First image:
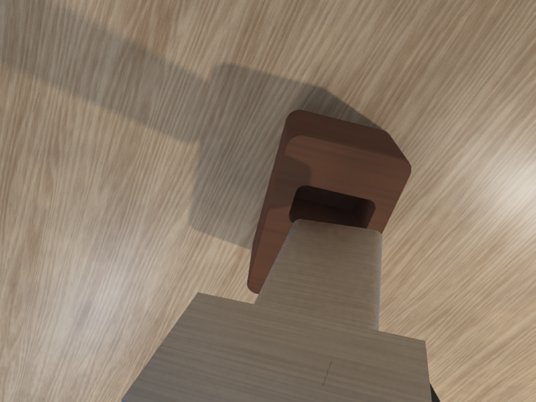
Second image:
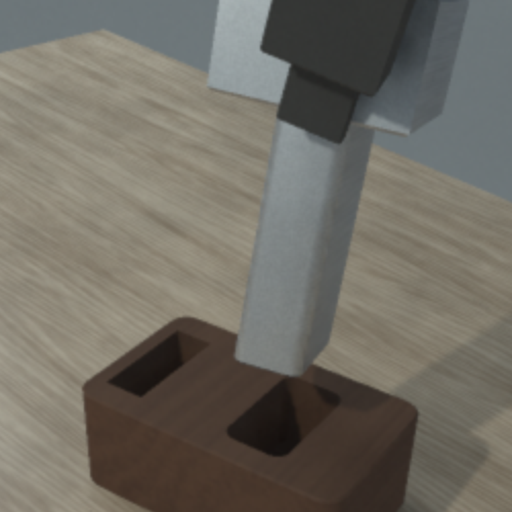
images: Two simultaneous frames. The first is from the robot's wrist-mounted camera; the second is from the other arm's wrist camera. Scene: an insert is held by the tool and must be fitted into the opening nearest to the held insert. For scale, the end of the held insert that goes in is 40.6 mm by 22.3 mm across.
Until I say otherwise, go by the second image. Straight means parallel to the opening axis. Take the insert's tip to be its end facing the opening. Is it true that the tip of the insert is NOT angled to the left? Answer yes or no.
no
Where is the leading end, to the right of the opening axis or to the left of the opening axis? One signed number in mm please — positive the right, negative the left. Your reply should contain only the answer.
-2
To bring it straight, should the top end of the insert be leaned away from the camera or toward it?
Lean it 13 degrees toward the camera.
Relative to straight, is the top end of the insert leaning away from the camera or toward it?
It leans 13 degrees away from the camera.
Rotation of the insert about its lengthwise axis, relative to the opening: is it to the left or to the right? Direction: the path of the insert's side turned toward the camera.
right
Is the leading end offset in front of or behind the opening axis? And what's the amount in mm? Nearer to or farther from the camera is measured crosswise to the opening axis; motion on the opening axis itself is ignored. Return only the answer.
1 mm behind
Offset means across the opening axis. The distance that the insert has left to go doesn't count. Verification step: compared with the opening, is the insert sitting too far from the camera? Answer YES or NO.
YES
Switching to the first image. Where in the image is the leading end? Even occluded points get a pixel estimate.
[335, 244]
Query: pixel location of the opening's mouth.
[331, 212]
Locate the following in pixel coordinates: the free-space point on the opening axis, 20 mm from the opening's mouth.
[335, 234]
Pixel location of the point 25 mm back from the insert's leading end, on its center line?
[327, 276]
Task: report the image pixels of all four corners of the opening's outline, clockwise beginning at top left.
[298, 183], [378, 202], [362, 239], [286, 222]
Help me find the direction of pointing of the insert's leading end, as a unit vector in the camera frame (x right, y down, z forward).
[0.29, -0.42, 0.86]
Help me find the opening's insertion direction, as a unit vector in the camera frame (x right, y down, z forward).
[0.05, -0.49, 0.87]
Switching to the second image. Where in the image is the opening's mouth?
[285, 415]
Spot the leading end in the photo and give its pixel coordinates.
[283, 350]
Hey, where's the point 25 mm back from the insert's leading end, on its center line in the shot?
[297, 277]
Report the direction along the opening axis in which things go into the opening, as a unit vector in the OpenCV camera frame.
[-0.05, 0.77, 0.63]
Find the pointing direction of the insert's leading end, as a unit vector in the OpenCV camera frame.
[-0.18, 0.88, 0.44]
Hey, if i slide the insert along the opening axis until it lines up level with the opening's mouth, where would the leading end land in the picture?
[279, 412]
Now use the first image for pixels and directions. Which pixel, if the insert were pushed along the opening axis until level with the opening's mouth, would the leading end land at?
[329, 215]
